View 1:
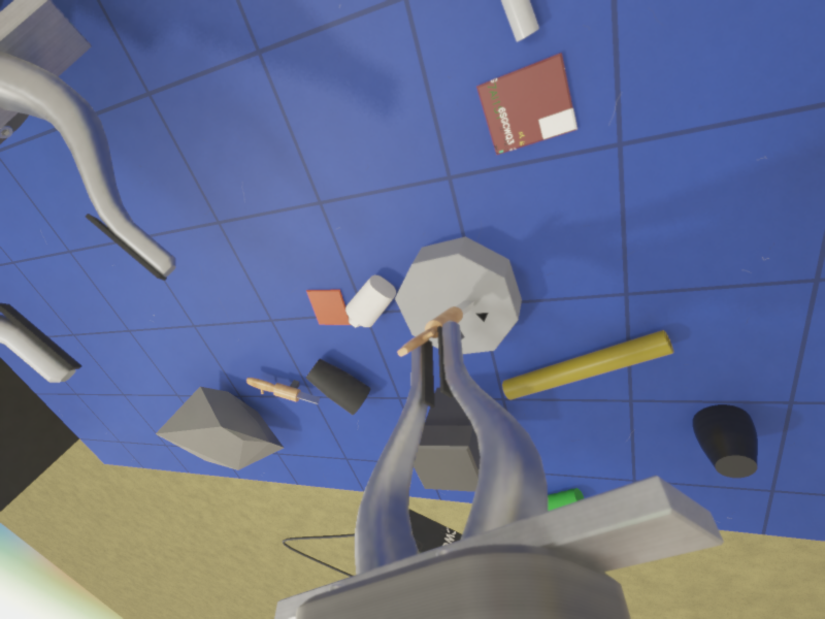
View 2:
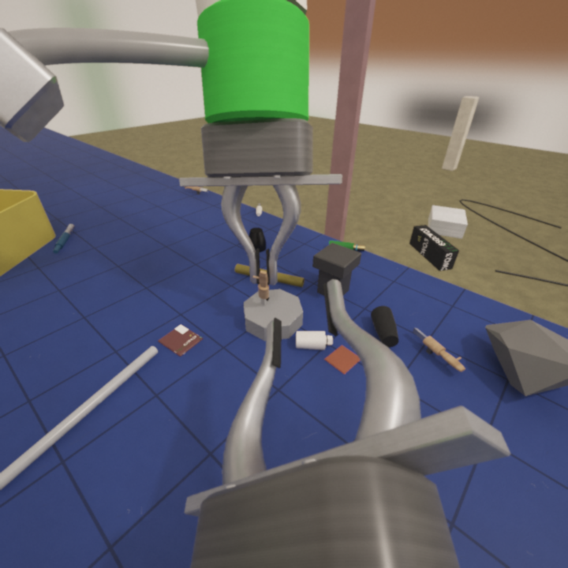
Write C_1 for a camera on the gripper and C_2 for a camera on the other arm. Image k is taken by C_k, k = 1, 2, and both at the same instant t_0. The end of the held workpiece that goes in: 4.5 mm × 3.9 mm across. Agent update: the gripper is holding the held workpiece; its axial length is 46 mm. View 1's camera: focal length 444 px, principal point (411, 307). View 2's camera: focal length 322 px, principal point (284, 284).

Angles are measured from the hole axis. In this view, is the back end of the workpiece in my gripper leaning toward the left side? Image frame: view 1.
Yes
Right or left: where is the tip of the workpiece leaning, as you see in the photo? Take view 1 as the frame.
right
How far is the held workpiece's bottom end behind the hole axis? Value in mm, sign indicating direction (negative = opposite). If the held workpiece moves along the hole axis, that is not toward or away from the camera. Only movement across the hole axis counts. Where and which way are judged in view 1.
-5.1
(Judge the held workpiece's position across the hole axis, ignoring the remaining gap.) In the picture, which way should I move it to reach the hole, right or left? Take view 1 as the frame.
right
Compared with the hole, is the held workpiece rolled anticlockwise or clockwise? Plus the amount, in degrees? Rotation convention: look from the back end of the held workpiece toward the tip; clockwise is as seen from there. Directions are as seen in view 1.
Can't tell exactly from this view: somewhere between 23° clockwise and 5° anticlockwise. A closer look or another angle would help.
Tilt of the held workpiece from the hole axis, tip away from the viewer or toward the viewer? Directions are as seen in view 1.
away
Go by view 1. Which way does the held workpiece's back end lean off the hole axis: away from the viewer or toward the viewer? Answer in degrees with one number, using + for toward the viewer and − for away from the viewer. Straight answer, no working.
7
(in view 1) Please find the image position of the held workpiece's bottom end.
(470, 303)
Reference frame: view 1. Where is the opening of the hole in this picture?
(482, 316)
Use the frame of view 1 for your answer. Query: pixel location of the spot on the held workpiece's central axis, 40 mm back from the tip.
(413, 344)
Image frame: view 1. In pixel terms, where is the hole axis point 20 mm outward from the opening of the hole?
(473, 347)
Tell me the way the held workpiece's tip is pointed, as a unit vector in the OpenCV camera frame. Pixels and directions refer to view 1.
[0.58, -0.35, 0.74]
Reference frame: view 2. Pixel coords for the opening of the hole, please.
(267, 298)
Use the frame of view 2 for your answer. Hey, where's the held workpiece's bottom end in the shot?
(263, 303)
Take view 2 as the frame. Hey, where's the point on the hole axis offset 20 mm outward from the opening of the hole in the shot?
(266, 280)
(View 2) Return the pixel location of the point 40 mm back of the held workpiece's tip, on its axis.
(263, 276)
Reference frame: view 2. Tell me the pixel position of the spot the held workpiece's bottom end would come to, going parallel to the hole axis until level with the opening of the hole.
(263, 304)
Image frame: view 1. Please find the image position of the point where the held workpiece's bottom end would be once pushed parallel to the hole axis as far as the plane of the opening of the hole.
(470, 302)
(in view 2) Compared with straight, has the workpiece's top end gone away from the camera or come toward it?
Toward
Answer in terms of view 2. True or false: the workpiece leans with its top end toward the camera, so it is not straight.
True
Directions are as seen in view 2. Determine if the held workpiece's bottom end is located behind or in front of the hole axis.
in front
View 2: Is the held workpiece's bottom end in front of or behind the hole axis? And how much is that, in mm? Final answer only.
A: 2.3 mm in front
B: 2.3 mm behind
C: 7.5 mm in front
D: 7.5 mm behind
C
